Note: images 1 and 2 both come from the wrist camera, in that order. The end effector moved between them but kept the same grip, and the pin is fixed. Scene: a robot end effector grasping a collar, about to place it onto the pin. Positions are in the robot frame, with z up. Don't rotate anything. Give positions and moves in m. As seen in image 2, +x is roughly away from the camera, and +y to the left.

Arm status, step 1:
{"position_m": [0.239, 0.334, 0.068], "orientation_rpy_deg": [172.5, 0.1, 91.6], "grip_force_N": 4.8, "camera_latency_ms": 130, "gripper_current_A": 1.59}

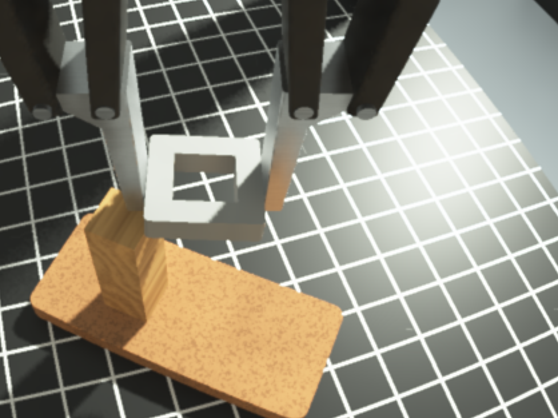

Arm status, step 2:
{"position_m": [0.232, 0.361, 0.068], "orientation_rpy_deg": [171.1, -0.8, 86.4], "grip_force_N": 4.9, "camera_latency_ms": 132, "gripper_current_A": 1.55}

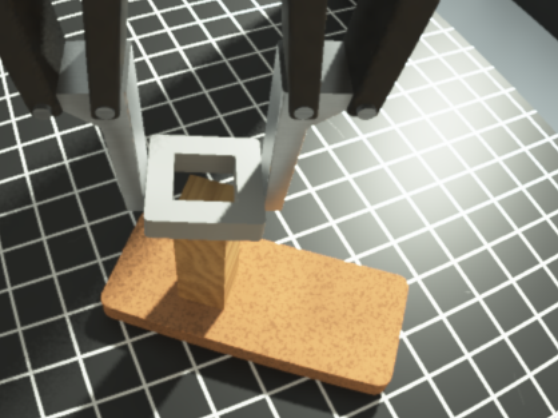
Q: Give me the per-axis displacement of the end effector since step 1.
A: [-0.007, 0.027, 0.000]

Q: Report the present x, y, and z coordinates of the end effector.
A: [0.232, 0.361, 0.068]

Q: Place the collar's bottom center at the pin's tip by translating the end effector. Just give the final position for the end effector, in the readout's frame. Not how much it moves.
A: [0.232, 0.360, 0.064]
